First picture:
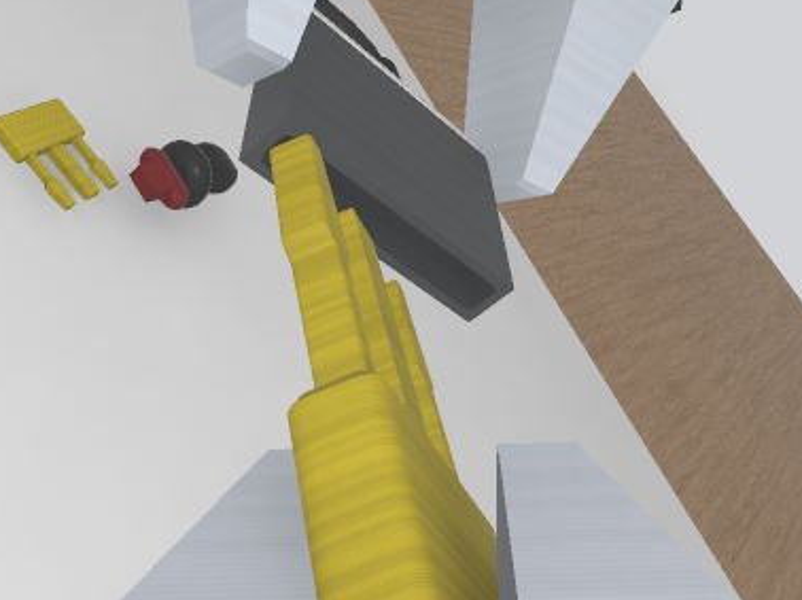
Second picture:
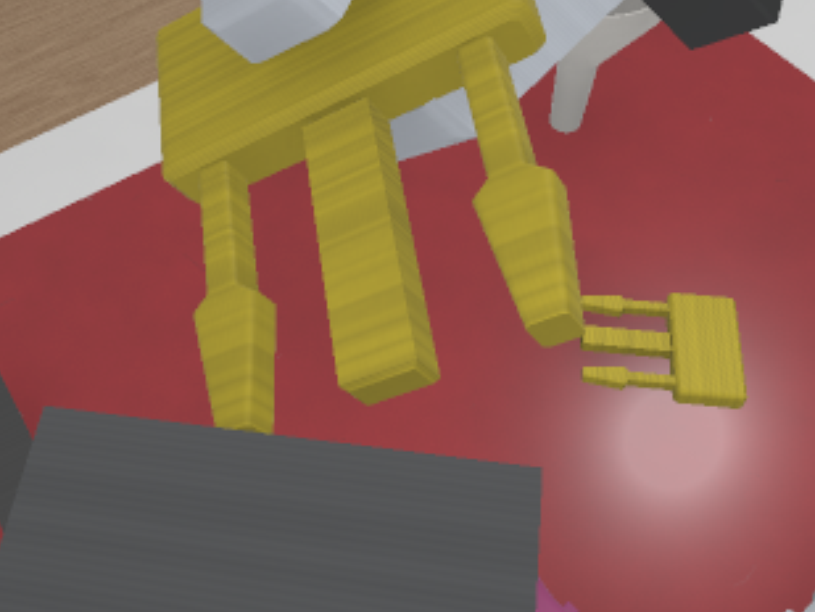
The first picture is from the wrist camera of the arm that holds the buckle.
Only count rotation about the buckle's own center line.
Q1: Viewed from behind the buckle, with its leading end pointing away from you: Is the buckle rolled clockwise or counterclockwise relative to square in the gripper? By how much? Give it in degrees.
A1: Counterclockwise, 15 degrees

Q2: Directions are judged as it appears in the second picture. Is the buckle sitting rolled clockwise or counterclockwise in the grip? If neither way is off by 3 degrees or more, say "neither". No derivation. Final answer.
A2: Clockwise

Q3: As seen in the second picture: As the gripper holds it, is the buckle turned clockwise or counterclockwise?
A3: Clockwise

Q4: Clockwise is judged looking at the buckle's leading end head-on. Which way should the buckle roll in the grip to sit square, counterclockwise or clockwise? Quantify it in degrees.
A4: Counterclockwise, 15 degrees
